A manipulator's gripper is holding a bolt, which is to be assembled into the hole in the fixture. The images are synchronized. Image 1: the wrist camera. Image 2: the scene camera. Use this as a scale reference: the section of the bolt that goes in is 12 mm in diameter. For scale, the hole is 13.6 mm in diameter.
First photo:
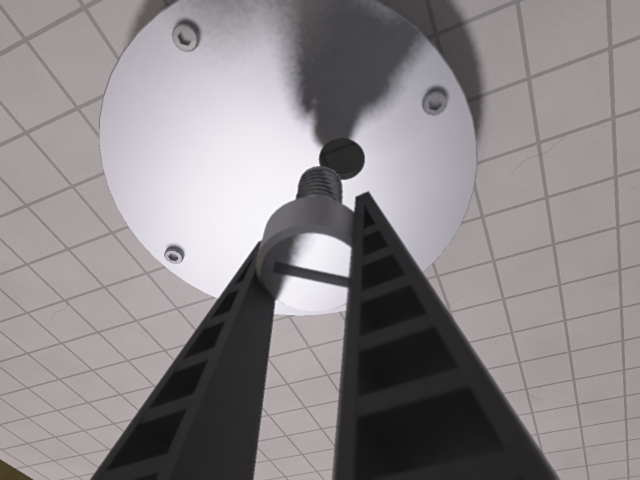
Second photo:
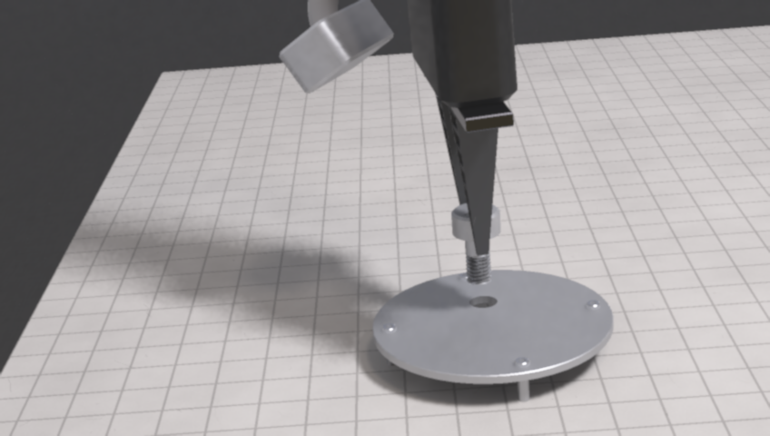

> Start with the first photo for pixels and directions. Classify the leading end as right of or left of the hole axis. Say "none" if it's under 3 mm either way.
left
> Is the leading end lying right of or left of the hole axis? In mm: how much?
5.6 mm left
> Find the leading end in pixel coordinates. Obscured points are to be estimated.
x=320, y=184
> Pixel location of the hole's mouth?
x=341, y=159
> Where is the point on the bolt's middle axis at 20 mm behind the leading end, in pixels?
x=316, y=228
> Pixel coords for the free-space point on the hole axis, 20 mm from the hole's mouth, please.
x=341, y=195
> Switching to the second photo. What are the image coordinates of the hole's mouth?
x=483, y=301
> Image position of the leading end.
x=479, y=280
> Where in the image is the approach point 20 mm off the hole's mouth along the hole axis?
x=481, y=263
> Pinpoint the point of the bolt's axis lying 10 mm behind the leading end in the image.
x=478, y=261
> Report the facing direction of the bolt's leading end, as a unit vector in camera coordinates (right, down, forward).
[0.08, 0.93, 0.37]
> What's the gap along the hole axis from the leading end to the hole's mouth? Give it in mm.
14.0 mm
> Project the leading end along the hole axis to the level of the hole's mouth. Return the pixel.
x=480, y=306
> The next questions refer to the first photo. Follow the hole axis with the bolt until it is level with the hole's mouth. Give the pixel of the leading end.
x=322, y=161
